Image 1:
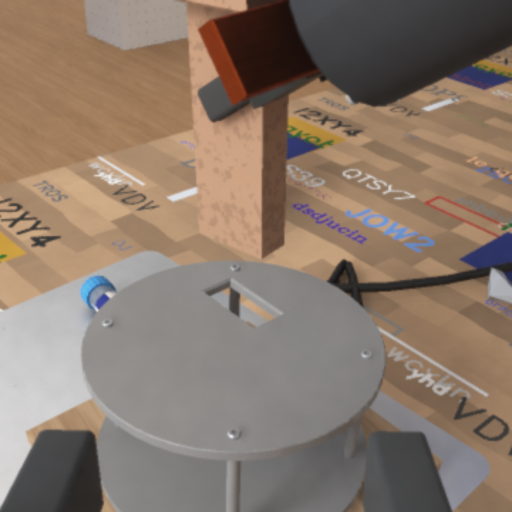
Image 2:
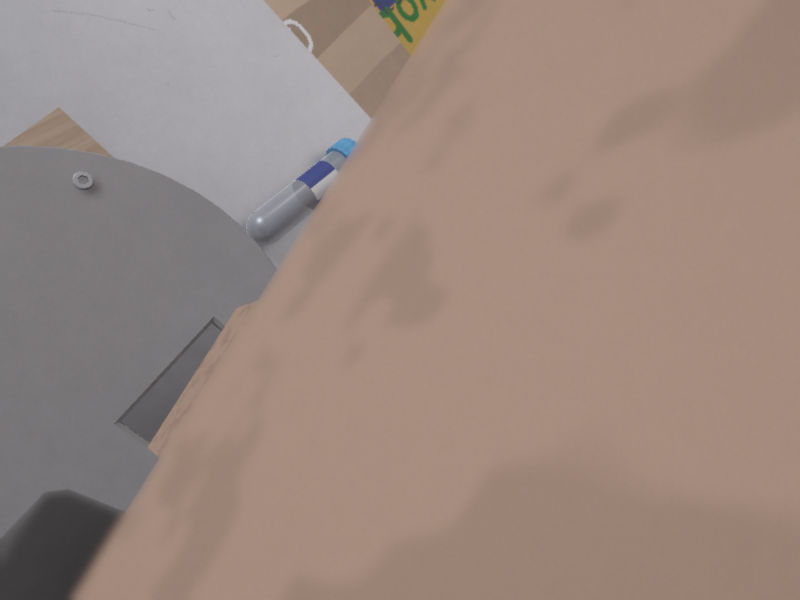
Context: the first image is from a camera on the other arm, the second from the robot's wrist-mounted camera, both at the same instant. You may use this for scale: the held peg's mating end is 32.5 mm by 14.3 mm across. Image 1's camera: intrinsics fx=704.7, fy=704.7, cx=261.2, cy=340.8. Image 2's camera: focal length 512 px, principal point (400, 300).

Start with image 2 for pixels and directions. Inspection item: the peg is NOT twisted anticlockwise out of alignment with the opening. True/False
False
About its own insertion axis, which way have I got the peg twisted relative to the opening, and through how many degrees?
Counterclockwise, through 9 degrees.
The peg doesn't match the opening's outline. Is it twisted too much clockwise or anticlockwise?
anticlockwise
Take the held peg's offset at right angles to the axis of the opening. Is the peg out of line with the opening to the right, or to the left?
right
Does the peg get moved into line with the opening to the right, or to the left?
left
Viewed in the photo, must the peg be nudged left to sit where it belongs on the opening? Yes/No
Yes
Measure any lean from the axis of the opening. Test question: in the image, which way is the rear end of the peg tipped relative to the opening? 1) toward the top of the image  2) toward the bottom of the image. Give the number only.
1
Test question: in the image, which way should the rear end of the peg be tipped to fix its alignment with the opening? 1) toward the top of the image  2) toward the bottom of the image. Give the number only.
2
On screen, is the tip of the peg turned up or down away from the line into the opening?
down
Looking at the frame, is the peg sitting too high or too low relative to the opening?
Too high
